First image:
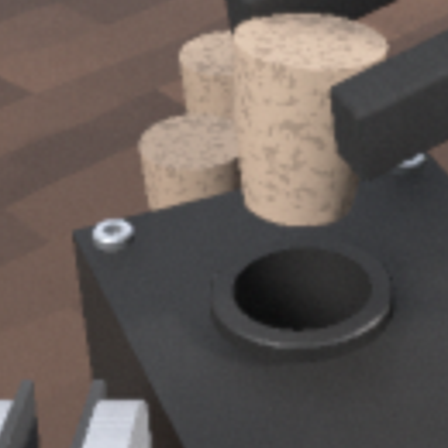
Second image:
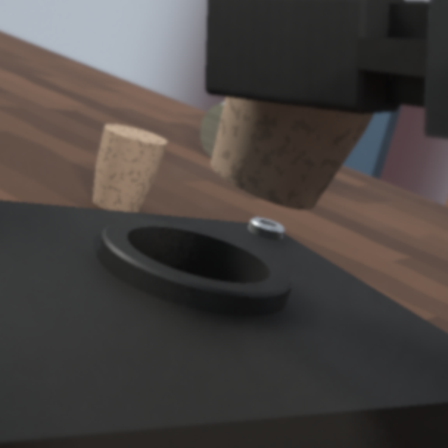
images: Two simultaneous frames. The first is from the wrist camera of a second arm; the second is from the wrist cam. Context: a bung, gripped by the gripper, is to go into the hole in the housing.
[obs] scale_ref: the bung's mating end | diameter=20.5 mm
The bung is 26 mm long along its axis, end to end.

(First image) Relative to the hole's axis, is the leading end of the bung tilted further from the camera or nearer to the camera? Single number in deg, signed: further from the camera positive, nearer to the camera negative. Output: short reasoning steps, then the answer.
If it were straight, the bung would be seen about 57° from end-on
It's seen about 62° from end-on
Its top leans 62 - 57 = 5° further from the camera, so its leading end points nearer to the camera
=> -5
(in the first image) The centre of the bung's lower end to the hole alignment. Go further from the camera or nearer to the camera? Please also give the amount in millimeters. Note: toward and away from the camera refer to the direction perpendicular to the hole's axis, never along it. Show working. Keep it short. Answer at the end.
The first image: leading end at (298, 200), hole at (301, 287)
The second image: leading end at (263, 183), hole at (199, 253)
Let g be the gap along the axis, d the offset away from the first image's camera, and s the offset to the right in the first image
s ≈ -0.1 mm
In the first image it looks 13.1 mm out along the axis: 0.8 g + 0.6 d = 13.1
In the second image it looks 5.9 mm across the axis (right is positive): 0.96 d + 0.27 s = 5.9
Solving: g = 11.7 mm, d = 6.2 mm
=> 6.2 mm nearer
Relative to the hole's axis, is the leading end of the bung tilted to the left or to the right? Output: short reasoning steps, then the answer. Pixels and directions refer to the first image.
Leading end at (298, 200)
20 mm back along its center line: (307, 77)
If it were straight, that would be at (293, 82)
The difference has a component of 13.9 px to the right
At about 7.04 px/mm, that's 13.9 / 7.04 = 2.0 mm
Its top leans asin(2.0 / 20) = 6° that way, so its leading end points to the left
=> left
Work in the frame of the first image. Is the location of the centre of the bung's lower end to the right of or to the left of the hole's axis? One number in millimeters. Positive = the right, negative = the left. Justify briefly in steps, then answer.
Leading end at (298, 200), hole at (301, 287)
Gap along the axis ≈ 11.7 mm
Pushed straight in, it lands at (300, 263)
Its miss has a component of 0.6 px to the left
Scale that way ≈ 6.62 px/mm
Offset = 0.6 / 6.62 = 0.1 mm
=> -0.1
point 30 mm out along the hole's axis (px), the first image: (295, 114)
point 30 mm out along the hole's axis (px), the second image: (259, 49)
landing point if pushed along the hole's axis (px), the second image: (240, 261)
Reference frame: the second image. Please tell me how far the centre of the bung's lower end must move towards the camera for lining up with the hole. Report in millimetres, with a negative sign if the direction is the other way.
+1.9
